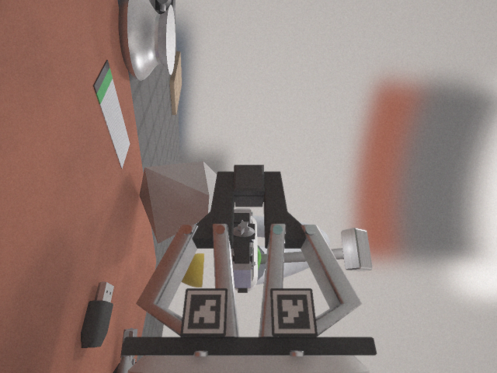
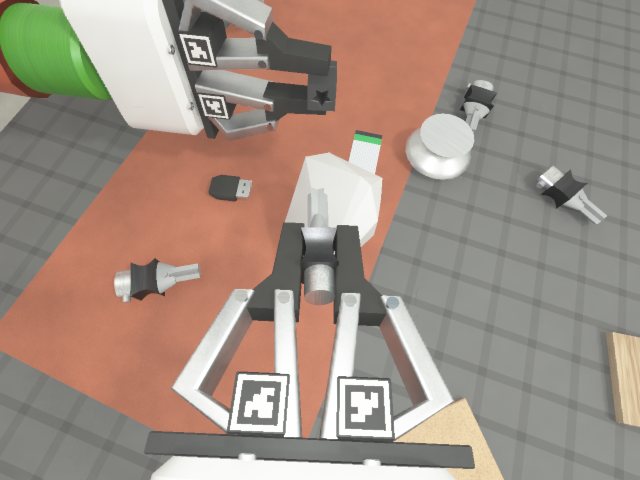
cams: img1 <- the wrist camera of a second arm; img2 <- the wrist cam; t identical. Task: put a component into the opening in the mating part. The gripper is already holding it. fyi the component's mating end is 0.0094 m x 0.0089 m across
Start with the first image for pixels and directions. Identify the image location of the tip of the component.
[243, 224]
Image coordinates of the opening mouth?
[248, 194]
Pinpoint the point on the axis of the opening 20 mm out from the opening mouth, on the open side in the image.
[248, 206]
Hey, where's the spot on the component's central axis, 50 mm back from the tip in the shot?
[242, 236]
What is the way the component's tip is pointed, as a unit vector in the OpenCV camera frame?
[0.05, -0.37, -0.93]
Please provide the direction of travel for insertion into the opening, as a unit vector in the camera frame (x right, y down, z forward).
[0.00, -0.43, -0.90]
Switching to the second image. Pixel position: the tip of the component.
[317, 192]
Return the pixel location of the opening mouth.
[321, 98]
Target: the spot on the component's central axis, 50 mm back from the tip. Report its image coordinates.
[319, 296]
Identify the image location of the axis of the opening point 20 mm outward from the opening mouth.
[320, 122]
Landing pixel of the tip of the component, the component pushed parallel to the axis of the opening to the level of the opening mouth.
[322, 105]
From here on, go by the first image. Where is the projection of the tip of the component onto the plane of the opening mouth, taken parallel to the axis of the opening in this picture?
[241, 194]
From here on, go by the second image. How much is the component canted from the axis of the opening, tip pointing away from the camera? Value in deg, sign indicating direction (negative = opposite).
-3
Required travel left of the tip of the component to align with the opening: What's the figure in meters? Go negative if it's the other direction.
0.0006
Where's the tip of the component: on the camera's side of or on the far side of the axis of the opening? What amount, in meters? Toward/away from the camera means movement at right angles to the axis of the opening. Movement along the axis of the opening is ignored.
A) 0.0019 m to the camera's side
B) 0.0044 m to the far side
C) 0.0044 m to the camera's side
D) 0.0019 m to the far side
B
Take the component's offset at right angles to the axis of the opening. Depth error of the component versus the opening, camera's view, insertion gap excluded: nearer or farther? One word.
farther
